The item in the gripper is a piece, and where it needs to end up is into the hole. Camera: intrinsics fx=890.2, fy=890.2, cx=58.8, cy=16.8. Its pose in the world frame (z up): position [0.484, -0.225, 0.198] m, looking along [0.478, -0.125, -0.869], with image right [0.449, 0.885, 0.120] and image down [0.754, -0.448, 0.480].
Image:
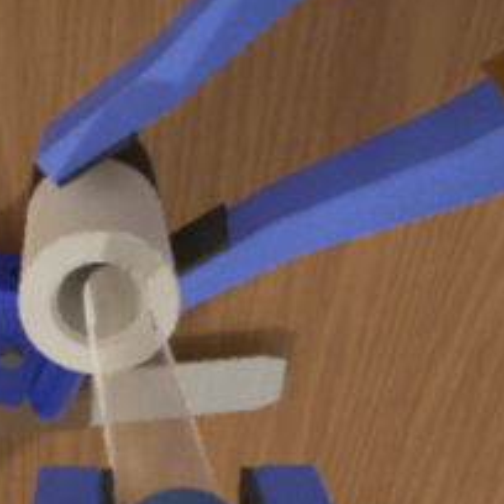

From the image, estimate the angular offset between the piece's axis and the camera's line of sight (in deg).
24
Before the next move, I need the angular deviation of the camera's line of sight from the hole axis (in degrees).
32
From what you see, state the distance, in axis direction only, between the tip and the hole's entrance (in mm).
2.9
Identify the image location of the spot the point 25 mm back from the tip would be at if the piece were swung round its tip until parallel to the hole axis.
[124, 396]
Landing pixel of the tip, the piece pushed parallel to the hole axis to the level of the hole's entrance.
[114, 283]
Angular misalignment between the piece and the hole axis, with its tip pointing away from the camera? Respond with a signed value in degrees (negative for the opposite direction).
8
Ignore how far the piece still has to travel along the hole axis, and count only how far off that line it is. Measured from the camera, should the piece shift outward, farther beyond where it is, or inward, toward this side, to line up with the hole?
Outward
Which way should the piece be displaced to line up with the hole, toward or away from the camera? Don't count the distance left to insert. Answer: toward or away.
away
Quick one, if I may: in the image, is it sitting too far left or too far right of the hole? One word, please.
right
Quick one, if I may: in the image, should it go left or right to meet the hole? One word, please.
left
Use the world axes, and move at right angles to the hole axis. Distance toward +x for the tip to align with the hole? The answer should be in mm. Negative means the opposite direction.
2.1
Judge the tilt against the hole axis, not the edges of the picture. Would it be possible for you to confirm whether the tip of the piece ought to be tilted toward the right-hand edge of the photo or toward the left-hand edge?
It ought to be tilted toward the right-hand edge.
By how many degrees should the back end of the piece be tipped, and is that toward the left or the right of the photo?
4°, toward the left.
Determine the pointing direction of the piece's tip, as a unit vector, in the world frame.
[0.38, -0.11, -0.92]
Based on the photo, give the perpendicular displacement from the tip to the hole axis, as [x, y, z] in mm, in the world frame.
[2.1, -3.9, 0.6]
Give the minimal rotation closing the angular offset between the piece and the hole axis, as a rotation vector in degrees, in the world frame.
[6, 6, 2]
